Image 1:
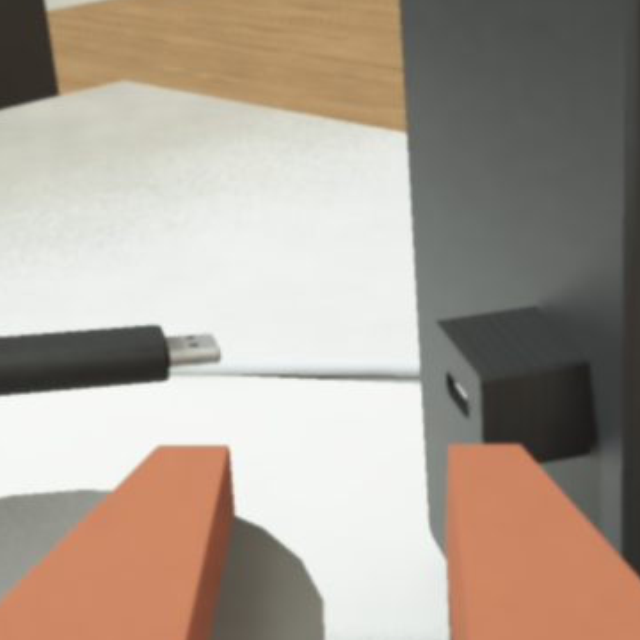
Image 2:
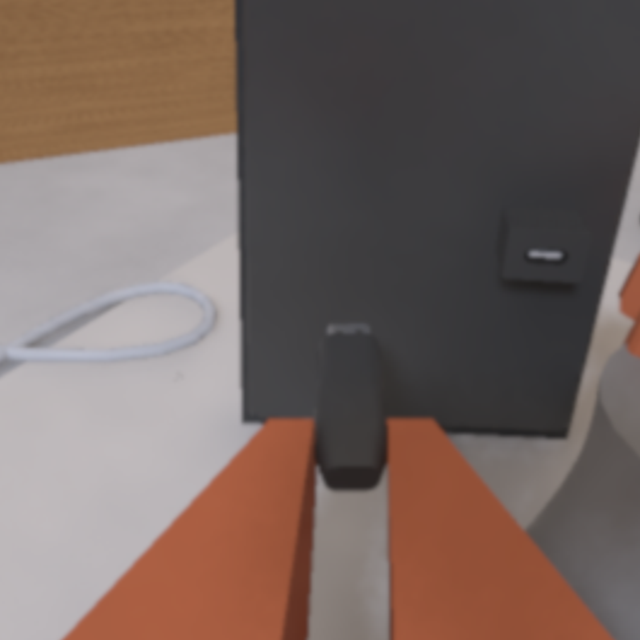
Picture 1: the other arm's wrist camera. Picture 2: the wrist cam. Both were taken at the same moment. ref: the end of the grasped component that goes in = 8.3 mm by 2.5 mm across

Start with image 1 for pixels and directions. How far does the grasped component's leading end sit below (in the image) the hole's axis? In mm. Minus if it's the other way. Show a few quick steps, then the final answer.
Tip at (216, 348), hole at (457, 395)
Gap along the axis ≈ 21.9 mm
Pushed straight in, it lands at (373, 324)
Its miss has a component of 81.8 px toward the top of the picture
Scale that way ≈ 8.02 px/mm
Offset = 81.8 / 8.02 = 10.2 mm
So: -10.2
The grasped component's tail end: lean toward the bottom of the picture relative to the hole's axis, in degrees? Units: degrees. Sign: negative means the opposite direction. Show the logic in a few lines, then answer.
Tip at (216, 348)
20 mm back along its center line: (66, 360)
If it were straight, that would be at (67, 370)
The difference has a component of 10.0 px toward the top of the picture
At about 7.54 px/mm, that's 10.0 / 7.54 = 1.3 mm
Its tail end leans asin(1.3 / 20) = 4° that way, so its tip points toward the bottom of the picture
So: -4
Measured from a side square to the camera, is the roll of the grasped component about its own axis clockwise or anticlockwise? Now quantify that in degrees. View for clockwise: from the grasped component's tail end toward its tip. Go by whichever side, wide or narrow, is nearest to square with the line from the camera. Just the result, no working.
Clockwise, 18°
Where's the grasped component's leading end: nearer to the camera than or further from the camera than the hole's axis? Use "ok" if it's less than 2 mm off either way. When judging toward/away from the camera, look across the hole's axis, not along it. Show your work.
Image 1: tip at (216, 348), hole at (457, 395)
Image 2: tip at (348, 329), hole at (546, 256)
Let g be the gap along the axis, d the offset away from image 1's camera, and s the offset downward in image 1
s ≈ -10.2 mm
In image 1 it looks 31.2 mm out along the axis: 0.97 g + 0.25 d + 0.01 s = 31.2
In image 2 it looks -40.0 mm across the axis (right is positive): -1.0 d - 0.07 s = -40.0
Solving: g = 21.8 mm, d = 40.7 mm
So: Further
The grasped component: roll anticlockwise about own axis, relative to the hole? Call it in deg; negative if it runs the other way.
4
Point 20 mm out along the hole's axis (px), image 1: (279, 424)
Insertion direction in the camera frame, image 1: [0.97, -0.15, 0.20]
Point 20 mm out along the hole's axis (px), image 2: (563, 303)
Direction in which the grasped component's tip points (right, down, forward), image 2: [-0.04, -0.48, 0.87]
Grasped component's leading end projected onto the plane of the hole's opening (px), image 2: (350, 275)
